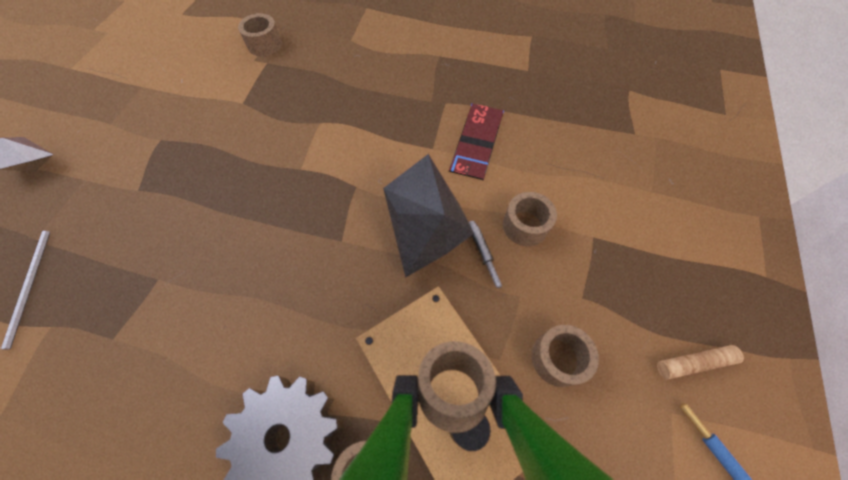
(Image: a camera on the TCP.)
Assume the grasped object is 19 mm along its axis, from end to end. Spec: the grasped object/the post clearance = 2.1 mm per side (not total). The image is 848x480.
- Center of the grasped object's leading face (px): [453, 394]
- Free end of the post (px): [471, 429]
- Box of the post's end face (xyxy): [451, 407, 490, 451]
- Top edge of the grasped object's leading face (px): [451, 360]
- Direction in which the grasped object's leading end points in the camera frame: [-0.02, 0.68, 0.73]
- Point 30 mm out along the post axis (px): [479, 431]
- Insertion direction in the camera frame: [0.01, 0.44, 0.90]
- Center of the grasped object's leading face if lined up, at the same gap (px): [473, 429]
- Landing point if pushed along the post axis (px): [451, 395]
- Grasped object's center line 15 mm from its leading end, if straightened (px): [455, 392]
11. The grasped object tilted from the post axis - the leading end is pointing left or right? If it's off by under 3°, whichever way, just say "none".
none
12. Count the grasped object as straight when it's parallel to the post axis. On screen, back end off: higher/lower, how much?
Higher, 17°
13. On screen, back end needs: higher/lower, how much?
Lower, 17°
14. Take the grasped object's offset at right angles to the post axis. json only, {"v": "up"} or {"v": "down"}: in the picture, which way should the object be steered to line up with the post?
{"v": "down"}
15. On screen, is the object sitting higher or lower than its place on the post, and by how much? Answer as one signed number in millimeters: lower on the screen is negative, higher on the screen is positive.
+13.6 mm
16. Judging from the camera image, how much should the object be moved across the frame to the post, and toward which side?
8.2 mm toward the right
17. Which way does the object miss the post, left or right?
left
